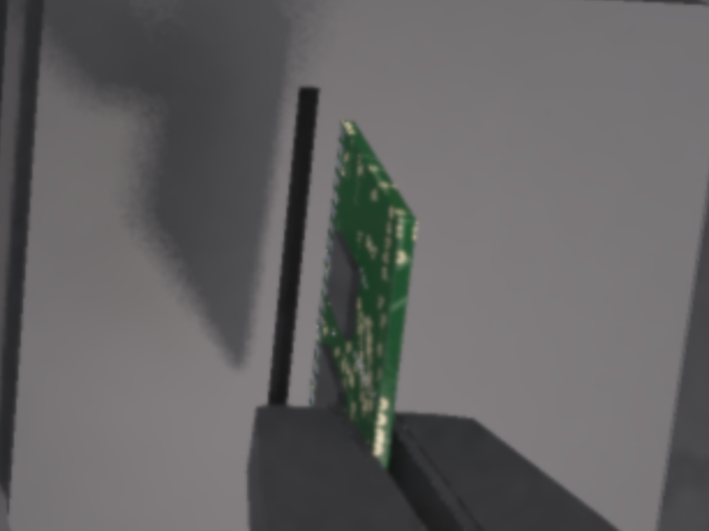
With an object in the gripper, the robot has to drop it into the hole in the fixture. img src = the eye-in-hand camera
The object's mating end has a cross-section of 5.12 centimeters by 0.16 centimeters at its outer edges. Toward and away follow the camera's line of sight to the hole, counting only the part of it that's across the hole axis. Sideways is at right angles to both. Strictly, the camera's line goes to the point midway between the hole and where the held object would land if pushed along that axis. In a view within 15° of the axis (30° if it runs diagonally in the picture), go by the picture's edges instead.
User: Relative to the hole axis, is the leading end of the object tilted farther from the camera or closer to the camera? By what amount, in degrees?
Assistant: farther, 7.1 degrees

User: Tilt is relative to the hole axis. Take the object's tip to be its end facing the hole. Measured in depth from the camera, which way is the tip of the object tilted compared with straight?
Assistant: Away from the camera

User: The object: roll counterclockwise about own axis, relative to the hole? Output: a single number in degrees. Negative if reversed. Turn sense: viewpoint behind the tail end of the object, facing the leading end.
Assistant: -1.3

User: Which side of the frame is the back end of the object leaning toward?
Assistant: Left

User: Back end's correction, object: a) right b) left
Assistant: a

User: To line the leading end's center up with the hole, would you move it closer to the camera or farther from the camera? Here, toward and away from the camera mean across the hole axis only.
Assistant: farther

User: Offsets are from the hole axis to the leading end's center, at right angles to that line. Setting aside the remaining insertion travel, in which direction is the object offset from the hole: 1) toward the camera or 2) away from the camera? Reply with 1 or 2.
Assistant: 1

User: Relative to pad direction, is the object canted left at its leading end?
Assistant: no

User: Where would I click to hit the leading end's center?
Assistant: (324, 317)

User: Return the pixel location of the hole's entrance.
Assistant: (291, 268)

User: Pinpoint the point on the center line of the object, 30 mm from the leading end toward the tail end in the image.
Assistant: (363, 421)

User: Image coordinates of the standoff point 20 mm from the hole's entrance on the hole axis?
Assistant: (329, 335)

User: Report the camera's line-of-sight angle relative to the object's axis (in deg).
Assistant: 21.8 degrees

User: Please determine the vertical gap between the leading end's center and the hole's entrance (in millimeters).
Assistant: 17.3 mm

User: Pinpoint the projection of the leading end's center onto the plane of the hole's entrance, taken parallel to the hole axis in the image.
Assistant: (291, 260)

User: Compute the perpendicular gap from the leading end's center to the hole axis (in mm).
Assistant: 1.2 mm
